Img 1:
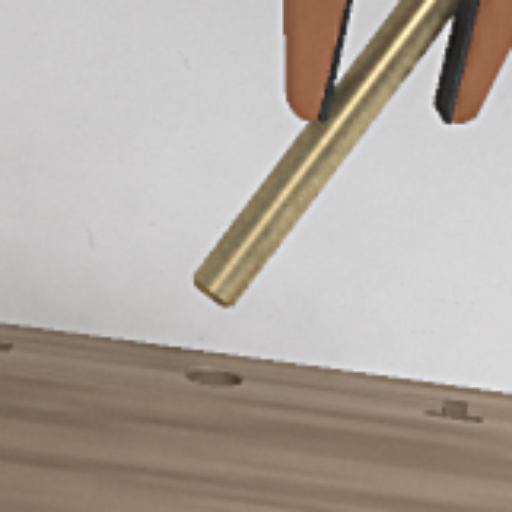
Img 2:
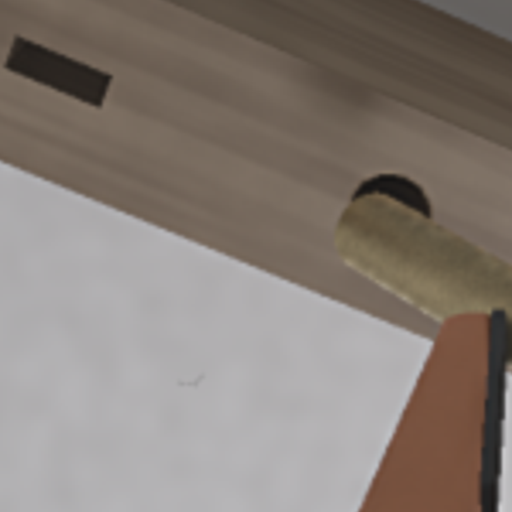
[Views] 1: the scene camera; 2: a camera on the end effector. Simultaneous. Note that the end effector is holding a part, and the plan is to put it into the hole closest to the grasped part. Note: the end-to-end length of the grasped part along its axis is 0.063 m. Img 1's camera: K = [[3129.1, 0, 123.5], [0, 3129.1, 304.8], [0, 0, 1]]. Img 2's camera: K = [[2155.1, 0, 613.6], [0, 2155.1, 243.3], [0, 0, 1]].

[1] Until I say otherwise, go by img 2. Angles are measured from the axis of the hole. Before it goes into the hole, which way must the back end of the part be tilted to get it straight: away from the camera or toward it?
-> The back end must be tilted 13.0° away from the camera.

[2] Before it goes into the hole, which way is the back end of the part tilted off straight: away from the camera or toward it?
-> The back end is tilted 13.0° toward the camera.

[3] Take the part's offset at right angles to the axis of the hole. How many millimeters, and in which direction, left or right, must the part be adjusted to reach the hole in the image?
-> 1.6 mm, right

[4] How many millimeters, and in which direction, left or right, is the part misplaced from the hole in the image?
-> 1.6 mm, left

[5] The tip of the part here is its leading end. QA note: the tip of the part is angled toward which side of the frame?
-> Left

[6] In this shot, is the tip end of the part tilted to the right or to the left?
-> It's tilted to the left.

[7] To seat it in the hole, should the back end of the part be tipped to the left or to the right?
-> left

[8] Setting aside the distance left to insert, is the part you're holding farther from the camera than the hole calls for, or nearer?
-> Nearer
